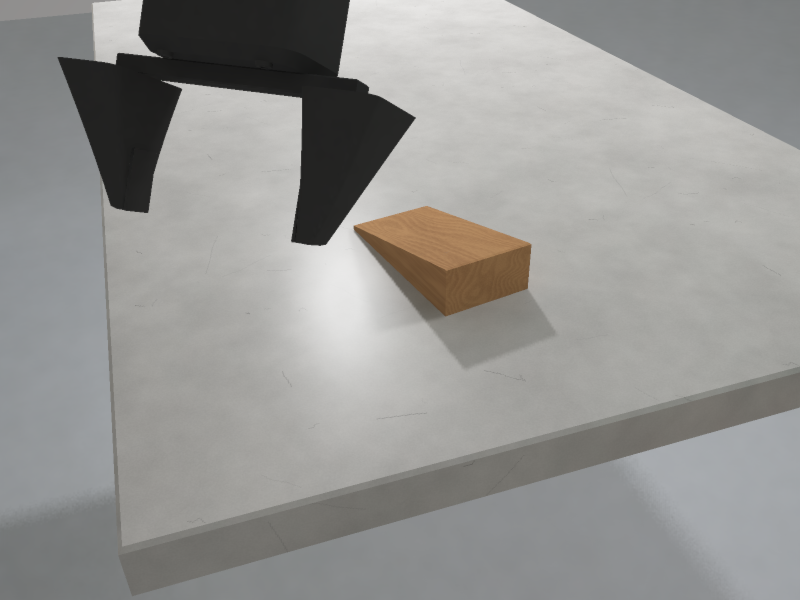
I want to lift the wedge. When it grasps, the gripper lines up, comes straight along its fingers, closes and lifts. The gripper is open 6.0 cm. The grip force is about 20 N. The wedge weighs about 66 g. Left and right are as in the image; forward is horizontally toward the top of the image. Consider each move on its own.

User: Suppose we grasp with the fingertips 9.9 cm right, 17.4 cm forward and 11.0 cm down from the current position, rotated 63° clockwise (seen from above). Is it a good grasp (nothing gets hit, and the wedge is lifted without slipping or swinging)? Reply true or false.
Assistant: false

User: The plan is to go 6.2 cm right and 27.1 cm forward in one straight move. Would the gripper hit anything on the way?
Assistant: No.

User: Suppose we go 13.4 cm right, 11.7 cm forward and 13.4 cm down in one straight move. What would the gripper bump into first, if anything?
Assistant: The wedge

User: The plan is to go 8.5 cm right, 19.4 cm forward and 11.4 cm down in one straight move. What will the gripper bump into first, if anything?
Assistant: The wedge
